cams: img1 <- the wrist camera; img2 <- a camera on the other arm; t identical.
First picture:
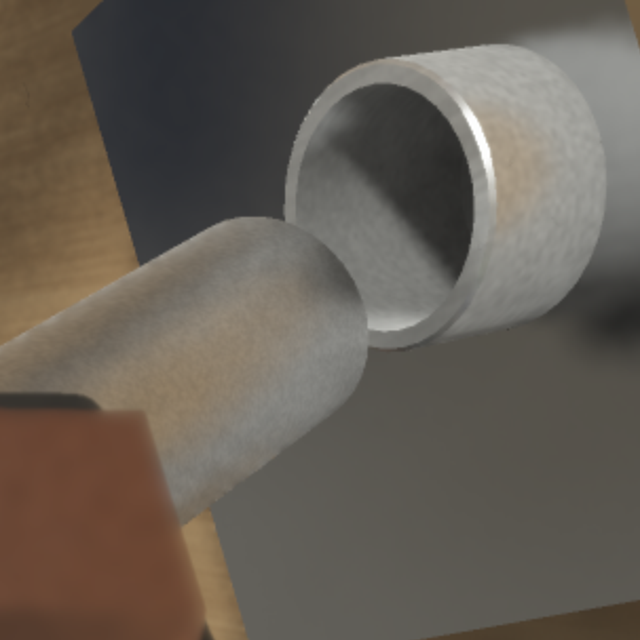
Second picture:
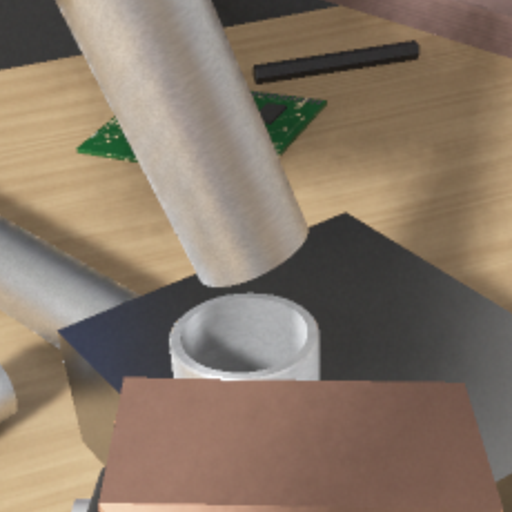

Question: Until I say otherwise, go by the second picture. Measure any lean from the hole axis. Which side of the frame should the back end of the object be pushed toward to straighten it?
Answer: Right
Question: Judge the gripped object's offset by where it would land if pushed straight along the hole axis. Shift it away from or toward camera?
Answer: Toward
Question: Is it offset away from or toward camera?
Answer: Away
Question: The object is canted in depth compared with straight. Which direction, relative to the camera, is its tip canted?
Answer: Toward the camera
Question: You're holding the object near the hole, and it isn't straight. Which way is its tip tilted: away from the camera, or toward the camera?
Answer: toward
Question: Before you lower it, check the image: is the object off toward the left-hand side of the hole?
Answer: No
